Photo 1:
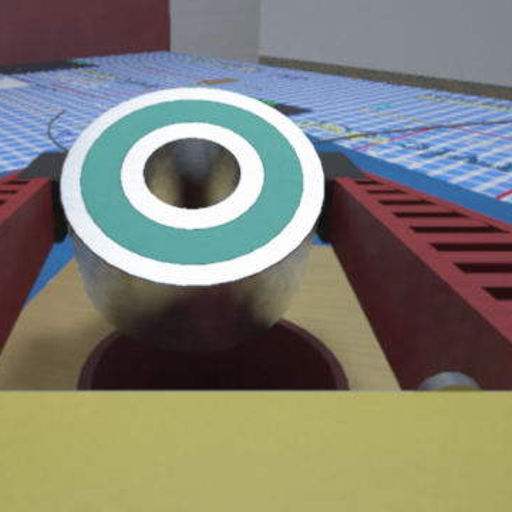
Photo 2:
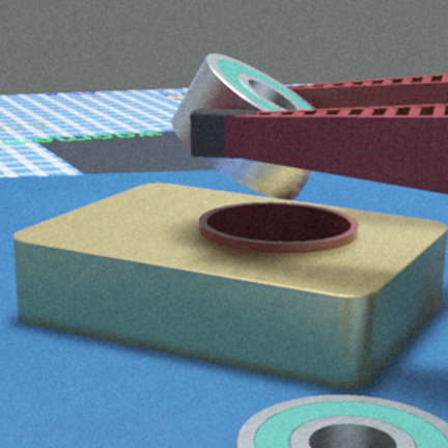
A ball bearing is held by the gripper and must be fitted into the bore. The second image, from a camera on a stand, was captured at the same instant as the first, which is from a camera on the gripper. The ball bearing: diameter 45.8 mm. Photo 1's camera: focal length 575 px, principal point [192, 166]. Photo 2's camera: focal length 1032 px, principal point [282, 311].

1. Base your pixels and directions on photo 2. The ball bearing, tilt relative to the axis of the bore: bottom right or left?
Left
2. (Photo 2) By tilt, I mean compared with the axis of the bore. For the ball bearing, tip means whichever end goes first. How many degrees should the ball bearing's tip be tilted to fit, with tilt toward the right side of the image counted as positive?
29.0°
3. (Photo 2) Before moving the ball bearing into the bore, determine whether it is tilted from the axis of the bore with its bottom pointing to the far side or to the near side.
Far side
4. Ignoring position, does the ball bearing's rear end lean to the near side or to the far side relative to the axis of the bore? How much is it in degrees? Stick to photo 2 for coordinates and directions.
5.9 deg to the near side
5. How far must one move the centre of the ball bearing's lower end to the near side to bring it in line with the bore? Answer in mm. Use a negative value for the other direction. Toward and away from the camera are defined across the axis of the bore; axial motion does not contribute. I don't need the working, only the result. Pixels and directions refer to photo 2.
-1.2
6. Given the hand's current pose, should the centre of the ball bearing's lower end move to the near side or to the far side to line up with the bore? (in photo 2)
Far side
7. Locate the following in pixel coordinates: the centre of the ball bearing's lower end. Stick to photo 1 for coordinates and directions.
[192, 245]
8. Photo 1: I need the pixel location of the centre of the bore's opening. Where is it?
[212, 374]
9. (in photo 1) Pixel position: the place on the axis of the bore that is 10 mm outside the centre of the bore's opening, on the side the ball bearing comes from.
[212, 329]
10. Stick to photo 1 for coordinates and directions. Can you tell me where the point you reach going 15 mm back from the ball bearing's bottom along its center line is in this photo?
[192, 197]
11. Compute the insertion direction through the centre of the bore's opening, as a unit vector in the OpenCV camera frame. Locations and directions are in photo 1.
[0.00, 0.95, 0.30]
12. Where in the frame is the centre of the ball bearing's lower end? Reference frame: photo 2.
[236, 156]
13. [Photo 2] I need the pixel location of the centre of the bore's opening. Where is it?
[278, 221]
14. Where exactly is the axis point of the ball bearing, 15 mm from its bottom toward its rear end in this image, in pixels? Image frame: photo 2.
[260, 115]
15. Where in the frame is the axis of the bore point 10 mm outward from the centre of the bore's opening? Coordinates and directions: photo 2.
[279, 190]
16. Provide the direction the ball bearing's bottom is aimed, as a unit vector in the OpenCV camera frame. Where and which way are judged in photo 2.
[-0.52, 0.77, 0.37]
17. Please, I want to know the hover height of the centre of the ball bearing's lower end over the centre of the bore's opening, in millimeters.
20.7
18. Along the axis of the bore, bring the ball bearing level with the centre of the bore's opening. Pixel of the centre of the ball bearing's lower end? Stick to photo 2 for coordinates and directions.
[234, 221]
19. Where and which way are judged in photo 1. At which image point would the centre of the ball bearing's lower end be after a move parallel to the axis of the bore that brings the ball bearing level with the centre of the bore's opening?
[192, 333]
